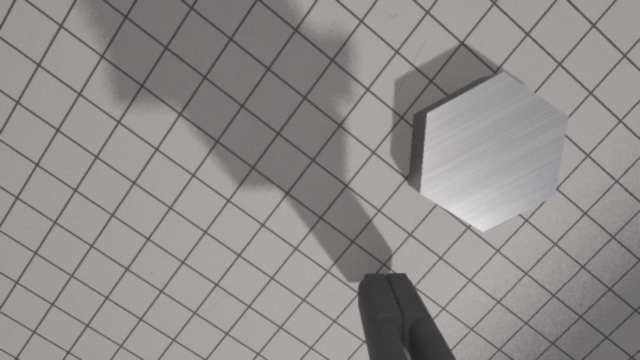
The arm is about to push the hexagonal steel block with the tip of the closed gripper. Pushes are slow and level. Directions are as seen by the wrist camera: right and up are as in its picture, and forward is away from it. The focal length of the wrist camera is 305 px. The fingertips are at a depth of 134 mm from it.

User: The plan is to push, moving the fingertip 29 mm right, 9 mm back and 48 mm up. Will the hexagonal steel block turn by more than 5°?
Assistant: No

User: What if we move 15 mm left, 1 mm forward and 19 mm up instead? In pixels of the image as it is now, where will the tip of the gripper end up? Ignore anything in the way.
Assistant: (351, 250)
